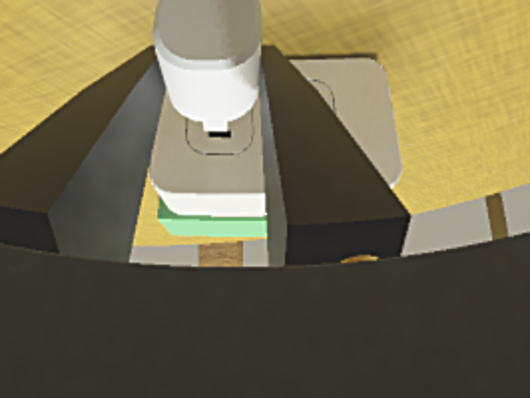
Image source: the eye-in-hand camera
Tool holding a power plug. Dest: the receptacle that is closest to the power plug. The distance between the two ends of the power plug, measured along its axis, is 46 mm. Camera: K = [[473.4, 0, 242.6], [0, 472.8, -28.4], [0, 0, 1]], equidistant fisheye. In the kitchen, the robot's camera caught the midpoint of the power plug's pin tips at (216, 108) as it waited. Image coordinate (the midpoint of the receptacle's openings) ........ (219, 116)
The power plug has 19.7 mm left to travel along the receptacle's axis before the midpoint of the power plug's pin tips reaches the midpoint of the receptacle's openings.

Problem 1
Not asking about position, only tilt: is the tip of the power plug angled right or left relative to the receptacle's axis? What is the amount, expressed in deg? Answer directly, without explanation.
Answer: 0°
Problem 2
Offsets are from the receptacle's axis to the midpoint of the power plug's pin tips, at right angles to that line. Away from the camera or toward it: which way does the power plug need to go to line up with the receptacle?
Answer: away
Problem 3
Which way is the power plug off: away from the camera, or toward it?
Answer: toward
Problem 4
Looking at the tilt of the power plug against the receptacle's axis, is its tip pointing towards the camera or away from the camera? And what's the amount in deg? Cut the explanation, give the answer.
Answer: 0°
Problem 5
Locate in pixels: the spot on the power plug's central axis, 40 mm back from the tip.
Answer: (208, 32)
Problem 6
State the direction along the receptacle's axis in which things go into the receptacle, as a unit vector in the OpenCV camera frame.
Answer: [0.00, 0.65, 0.76]
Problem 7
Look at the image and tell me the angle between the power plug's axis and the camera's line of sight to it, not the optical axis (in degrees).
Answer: 24°
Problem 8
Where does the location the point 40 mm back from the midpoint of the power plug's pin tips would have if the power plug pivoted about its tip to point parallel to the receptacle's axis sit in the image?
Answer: (207, 31)
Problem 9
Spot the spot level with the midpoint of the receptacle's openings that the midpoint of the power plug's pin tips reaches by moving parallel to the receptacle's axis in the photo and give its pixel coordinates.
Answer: (219, 132)
